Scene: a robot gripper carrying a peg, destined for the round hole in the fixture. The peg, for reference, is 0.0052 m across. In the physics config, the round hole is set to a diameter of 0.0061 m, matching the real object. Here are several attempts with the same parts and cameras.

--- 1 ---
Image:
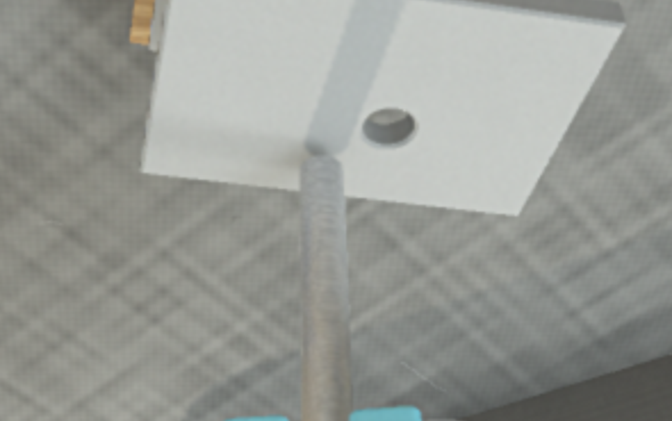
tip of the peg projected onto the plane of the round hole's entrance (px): (320, 157)
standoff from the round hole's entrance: 2 mm

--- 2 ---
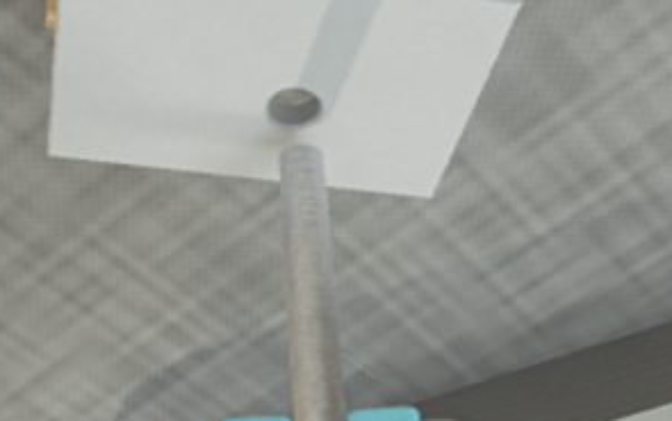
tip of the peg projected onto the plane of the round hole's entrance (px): (299, 136)
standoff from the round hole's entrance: 3 mm

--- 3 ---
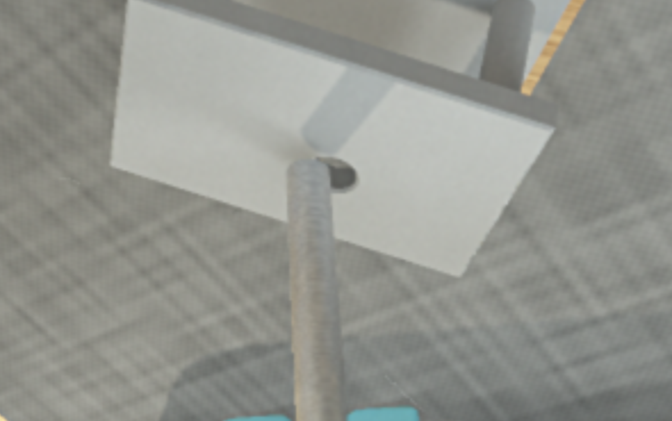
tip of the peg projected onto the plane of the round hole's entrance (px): (312, 157)
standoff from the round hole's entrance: 3 mm

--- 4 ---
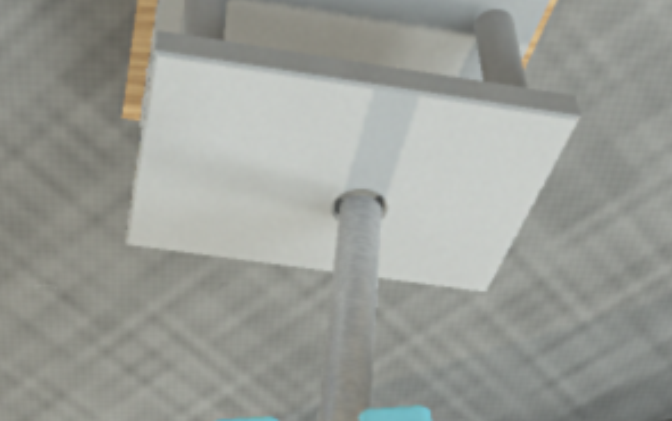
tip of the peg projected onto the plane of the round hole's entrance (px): (360, 208)
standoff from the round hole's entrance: 1 mm

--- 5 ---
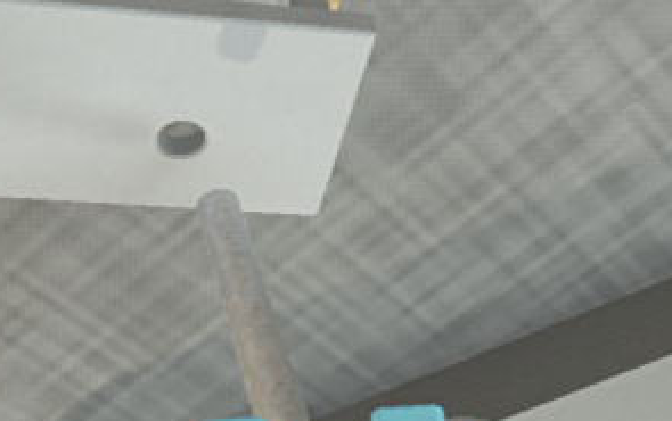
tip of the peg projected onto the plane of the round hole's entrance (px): (211, 139)
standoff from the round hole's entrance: 11 mm

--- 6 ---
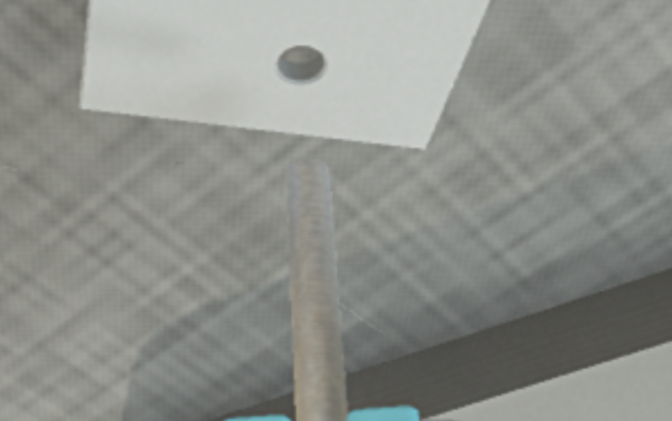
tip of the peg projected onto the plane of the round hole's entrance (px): (300, 65)
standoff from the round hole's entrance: 18 mm
